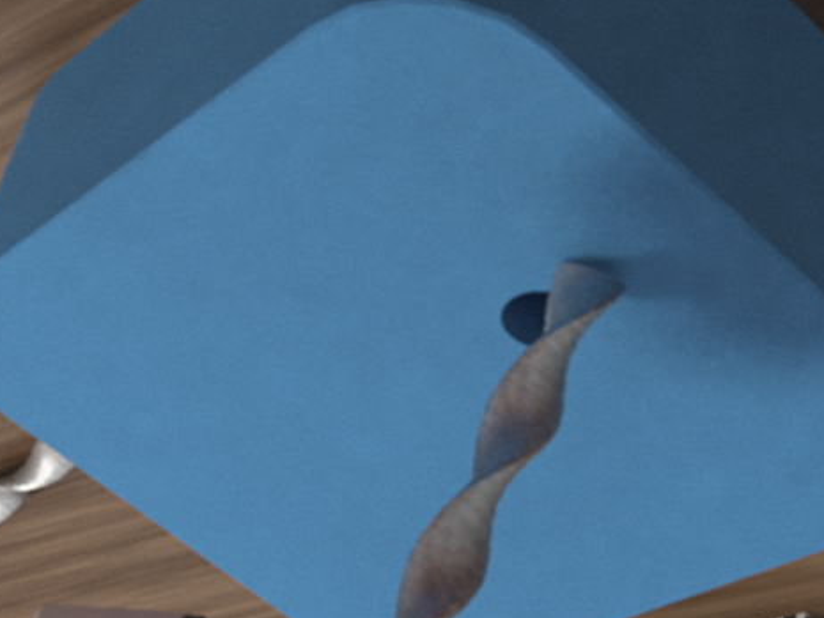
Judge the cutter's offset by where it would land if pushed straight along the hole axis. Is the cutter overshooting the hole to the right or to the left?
right
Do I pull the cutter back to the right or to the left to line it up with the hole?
left
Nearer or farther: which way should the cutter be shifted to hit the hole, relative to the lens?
Farther
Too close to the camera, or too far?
Too close.
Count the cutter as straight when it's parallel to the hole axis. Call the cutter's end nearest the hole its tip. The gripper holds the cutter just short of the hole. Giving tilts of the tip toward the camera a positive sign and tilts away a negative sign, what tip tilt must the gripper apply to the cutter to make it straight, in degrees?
-12°
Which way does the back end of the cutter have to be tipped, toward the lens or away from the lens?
Toward the lens
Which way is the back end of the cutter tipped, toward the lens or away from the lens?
Away from the lens
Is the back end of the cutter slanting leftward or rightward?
It slants leftward.
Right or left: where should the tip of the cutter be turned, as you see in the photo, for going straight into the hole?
left
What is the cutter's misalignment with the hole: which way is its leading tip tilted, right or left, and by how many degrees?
Right, 15 degrees
